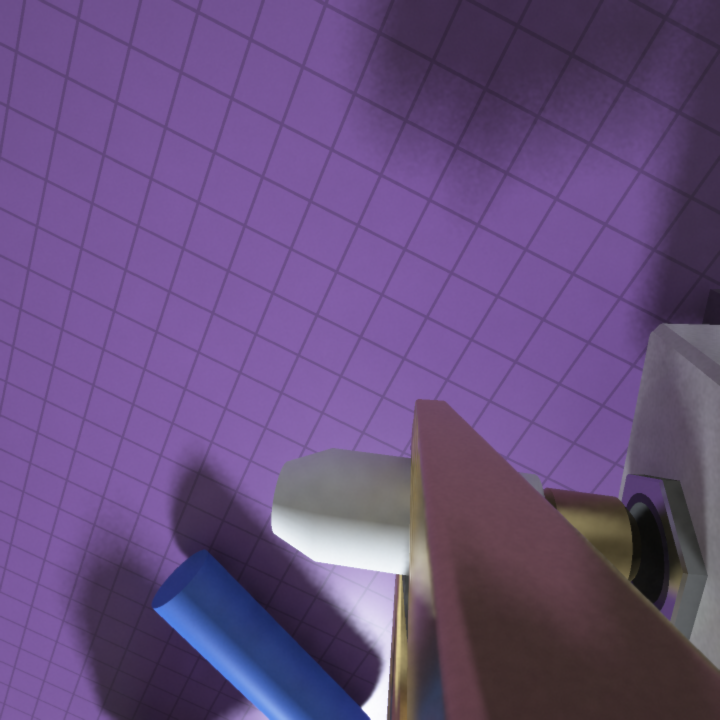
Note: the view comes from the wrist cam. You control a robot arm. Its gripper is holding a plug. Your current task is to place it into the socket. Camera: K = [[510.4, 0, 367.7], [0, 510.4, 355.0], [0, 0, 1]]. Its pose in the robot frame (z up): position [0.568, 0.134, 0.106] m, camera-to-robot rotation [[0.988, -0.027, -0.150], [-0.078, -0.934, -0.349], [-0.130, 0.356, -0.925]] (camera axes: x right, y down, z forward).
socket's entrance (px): (643, 551)
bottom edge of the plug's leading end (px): (627, 580)
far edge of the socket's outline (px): (626, 550)
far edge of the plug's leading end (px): (614, 544)
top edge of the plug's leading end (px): (626, 512)
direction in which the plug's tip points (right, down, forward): [0.99, 0.11, -0.10]
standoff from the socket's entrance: 2.4 mm
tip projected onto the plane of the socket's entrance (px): (644, 547)
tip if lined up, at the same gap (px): (626, 550)
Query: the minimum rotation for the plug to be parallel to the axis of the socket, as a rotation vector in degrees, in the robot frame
[0, 0, 5]
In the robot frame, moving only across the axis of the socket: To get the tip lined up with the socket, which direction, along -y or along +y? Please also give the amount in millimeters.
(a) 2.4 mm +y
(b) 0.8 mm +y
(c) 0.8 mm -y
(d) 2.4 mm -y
c
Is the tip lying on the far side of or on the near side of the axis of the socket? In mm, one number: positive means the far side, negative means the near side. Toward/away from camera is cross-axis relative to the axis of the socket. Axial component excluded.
-0.4
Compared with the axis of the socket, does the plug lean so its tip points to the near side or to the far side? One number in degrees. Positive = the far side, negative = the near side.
3
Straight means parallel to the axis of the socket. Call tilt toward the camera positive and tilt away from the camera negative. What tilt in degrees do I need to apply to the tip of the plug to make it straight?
+3°
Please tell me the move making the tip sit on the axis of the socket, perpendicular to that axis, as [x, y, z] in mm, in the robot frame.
[-0.1, -0.8, 0.1]
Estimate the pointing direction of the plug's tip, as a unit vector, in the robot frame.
[0.99, -0.14, 0.00]
